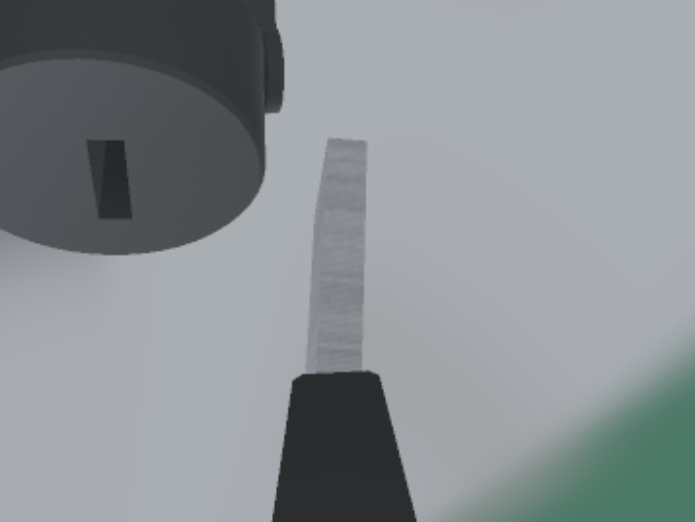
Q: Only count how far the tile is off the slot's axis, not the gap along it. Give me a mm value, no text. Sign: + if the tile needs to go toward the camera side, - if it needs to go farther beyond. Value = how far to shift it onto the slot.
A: -9.9
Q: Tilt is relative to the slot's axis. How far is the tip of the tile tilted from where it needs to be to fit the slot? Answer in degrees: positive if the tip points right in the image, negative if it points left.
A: +5°
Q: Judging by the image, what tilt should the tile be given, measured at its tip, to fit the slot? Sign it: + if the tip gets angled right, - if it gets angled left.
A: -5°
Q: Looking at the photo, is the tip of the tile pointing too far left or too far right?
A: It's pointing too far right.
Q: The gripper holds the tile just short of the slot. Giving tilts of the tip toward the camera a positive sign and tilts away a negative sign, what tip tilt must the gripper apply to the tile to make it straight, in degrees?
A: -2°
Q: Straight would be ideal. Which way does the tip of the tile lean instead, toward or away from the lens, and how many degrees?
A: Toward the lens, 2°
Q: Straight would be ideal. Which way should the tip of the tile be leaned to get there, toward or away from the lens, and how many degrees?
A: Away from the lens, 2°
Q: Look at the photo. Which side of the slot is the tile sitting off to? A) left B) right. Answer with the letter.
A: B
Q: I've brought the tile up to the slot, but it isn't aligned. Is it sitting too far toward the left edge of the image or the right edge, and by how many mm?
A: The right edge, 31.1 mm
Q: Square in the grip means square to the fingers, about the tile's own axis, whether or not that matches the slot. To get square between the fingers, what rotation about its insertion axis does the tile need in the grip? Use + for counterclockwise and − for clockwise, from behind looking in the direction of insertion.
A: 7°
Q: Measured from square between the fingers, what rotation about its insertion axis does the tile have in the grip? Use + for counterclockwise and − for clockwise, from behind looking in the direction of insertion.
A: -7°
